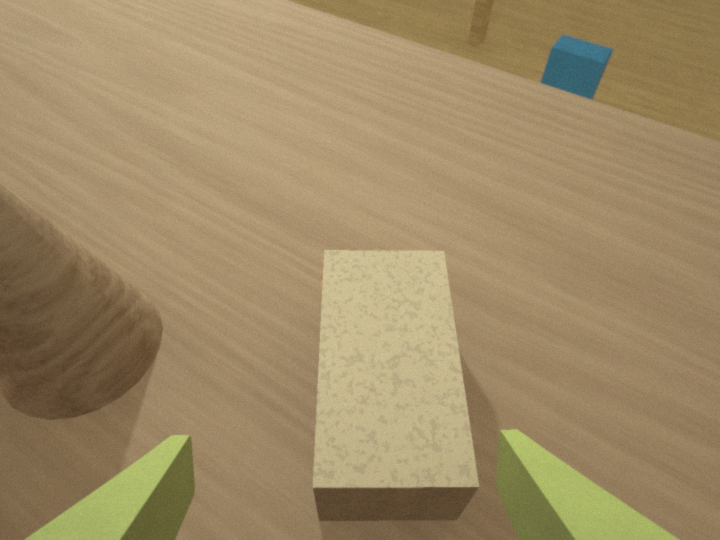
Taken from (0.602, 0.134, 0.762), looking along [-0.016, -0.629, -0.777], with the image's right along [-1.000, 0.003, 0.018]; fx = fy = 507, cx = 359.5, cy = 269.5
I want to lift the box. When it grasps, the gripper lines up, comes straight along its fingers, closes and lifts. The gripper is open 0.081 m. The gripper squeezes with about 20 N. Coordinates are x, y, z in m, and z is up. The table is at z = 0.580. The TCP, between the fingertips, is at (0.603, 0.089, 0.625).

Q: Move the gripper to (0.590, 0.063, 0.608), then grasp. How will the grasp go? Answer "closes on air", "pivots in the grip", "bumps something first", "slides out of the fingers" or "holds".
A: holds

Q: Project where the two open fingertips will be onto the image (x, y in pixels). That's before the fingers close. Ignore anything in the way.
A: (264, 401) and (513, 397)

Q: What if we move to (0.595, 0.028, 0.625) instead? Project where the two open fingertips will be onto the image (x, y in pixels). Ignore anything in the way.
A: (254, 281) and (490, 279)

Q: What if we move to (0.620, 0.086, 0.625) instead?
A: (131, 451) and (433, 446)

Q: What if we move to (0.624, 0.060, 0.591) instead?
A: (173, 412) and (403, 409)
